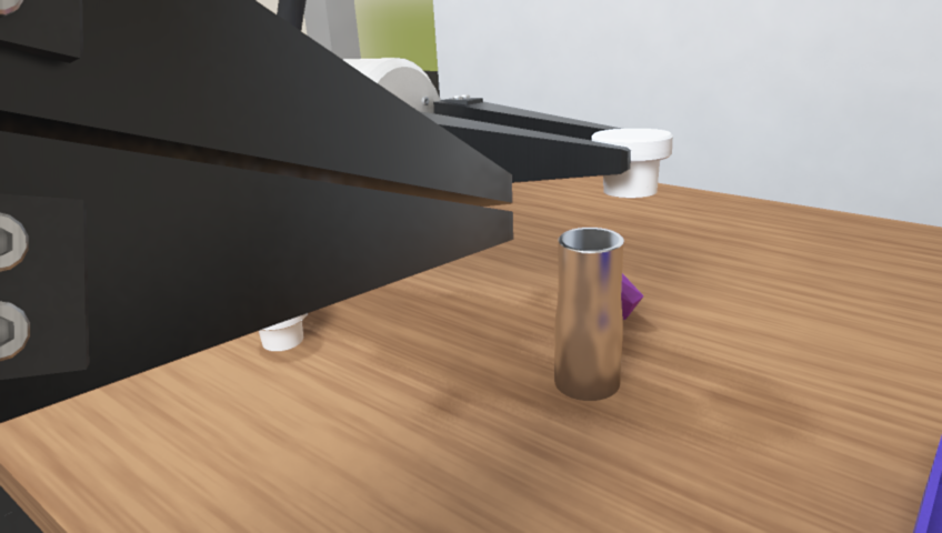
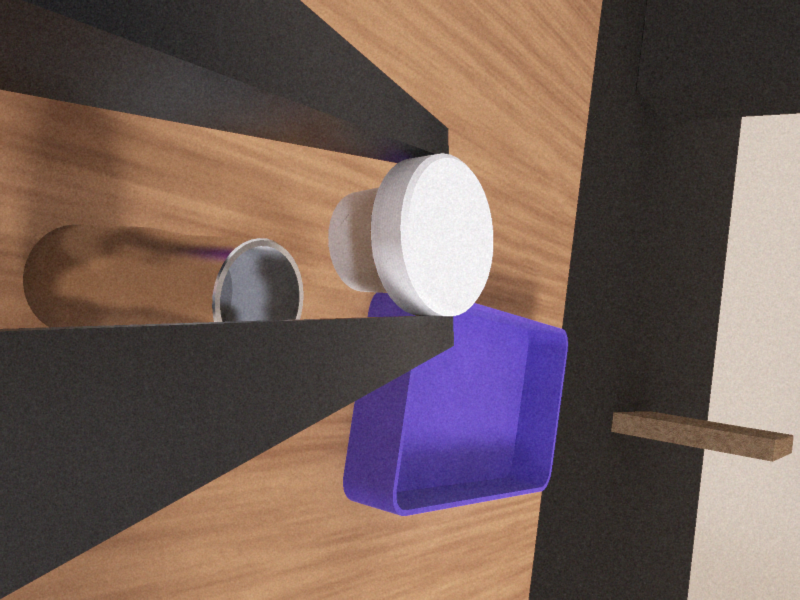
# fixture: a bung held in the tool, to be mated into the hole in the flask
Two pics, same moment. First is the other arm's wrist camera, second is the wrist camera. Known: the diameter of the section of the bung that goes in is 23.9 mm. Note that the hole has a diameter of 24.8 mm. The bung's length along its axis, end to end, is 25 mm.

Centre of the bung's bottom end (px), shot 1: [630, 191]
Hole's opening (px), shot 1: [590, 239]
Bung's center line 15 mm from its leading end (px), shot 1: [631, 157]
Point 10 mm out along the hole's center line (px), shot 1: [591, 217]
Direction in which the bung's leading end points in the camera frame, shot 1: [0.05, 0.94, 0.33]
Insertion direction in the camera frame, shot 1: [0.05, 0.91, 0.42]
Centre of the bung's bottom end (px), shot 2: [362, 241]
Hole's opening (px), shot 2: [262, 300]
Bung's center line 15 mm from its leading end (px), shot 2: [415, 237]
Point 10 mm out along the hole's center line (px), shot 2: [294, 303]
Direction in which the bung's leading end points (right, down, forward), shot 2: [-0.79, 0.01, 0.61]
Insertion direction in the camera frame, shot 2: [-0.82, -0.08, 0.57]
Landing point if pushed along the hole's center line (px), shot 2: [301, 239]
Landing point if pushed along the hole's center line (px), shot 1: [628, 231]
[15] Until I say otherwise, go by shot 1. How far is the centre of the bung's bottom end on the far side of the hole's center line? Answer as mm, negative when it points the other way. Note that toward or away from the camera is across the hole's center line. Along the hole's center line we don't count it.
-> +10
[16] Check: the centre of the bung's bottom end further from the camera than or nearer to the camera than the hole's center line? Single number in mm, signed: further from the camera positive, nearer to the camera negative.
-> +10
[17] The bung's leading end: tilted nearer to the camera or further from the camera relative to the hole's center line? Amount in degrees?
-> Nearer, 6°
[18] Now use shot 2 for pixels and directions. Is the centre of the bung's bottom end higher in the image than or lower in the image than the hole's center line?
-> Higher
